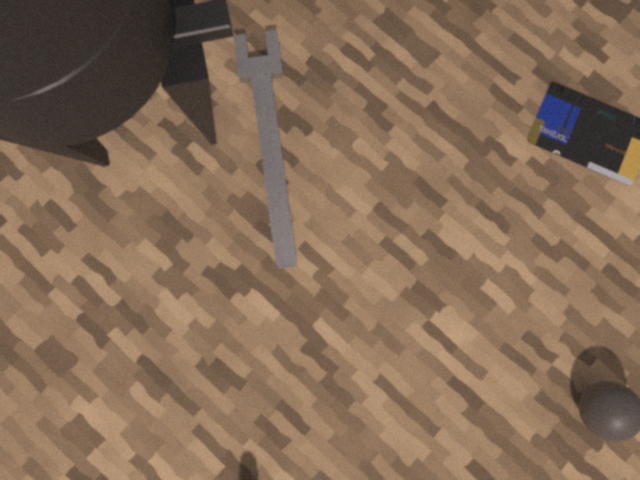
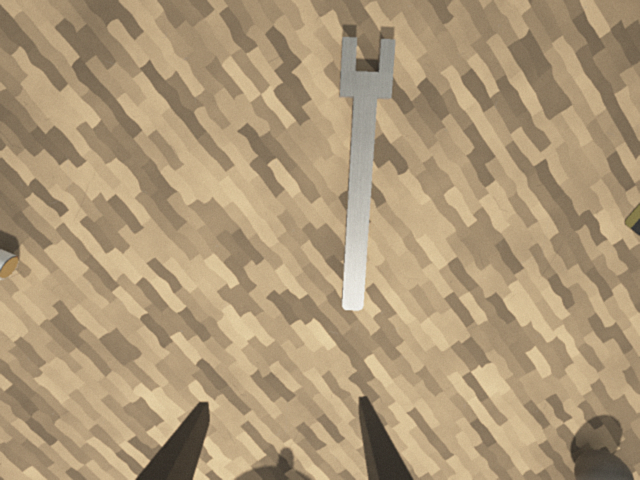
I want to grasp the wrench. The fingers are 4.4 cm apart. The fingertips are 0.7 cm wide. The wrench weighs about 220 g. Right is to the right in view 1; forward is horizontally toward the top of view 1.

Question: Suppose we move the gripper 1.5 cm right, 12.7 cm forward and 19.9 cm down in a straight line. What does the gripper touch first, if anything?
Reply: The wrench
